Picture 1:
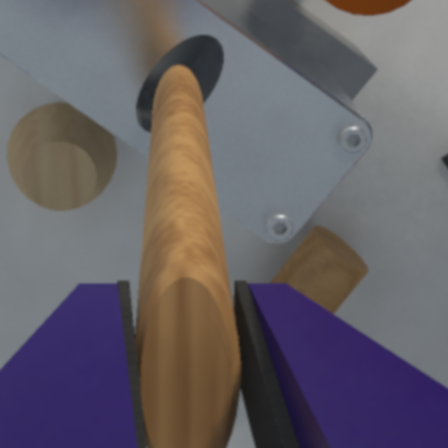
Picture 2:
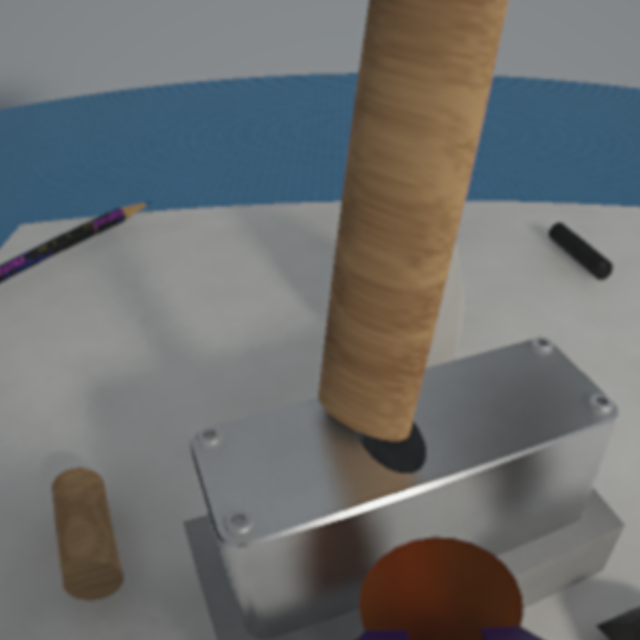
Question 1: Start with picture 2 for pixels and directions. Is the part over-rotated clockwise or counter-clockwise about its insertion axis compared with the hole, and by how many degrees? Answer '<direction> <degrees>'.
counter-clockwise 36

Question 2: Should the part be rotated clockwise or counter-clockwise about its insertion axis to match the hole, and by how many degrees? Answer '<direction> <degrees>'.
clockwise 36

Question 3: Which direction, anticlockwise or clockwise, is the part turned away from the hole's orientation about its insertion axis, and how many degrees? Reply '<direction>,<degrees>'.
anticlockwise,36

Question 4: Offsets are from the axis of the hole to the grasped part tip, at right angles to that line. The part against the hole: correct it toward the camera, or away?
toward the camera

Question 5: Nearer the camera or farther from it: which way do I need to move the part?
Nearer the camera.

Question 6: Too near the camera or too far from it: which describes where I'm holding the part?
Too far from it.

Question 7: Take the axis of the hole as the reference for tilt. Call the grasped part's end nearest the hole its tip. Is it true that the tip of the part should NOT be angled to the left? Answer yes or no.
yes

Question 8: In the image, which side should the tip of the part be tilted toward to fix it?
Right

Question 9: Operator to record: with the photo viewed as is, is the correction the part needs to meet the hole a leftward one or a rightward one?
Rightward

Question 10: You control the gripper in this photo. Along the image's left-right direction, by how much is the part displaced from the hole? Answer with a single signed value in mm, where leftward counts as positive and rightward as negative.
+6.4 mm

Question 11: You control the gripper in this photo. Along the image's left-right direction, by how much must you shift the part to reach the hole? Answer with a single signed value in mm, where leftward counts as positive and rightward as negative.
-6.4 mm
